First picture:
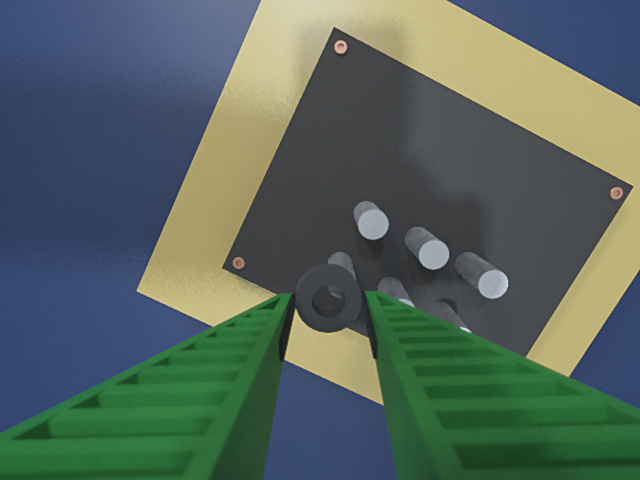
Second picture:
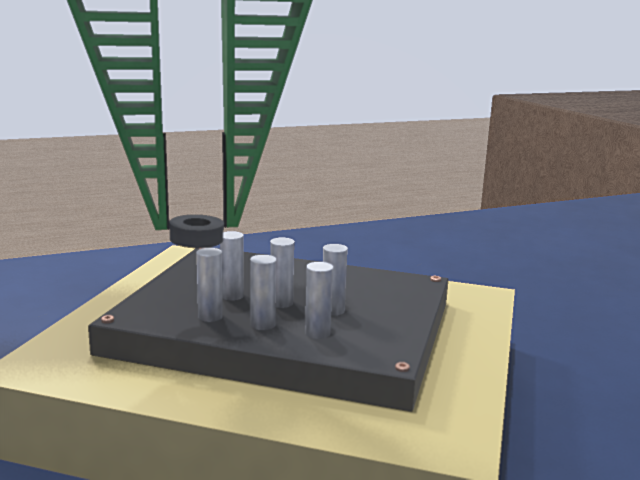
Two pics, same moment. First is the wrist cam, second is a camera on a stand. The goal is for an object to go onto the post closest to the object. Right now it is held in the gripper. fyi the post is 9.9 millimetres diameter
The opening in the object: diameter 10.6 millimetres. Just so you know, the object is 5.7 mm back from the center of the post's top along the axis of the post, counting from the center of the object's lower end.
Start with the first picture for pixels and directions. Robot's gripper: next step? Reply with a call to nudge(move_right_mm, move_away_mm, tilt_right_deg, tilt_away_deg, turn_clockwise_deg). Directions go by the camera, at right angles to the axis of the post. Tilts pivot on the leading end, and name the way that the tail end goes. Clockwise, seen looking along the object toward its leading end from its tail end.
nudge(4.8, -1.4, -3, 0, 0)
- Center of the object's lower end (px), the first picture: [327, 294]
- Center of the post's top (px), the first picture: [342, 284]
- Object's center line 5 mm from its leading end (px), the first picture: [328, 299]
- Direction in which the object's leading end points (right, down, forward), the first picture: [-0.03, -0.19, 0.98]
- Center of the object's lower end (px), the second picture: [196, 239]
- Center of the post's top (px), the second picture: [209, 252]
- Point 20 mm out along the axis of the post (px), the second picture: [208, 203]
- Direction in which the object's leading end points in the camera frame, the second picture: [-0.07, 0.95, 0.31]
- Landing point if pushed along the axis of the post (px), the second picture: [196, 253]
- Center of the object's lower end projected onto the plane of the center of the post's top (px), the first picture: [327, 288]
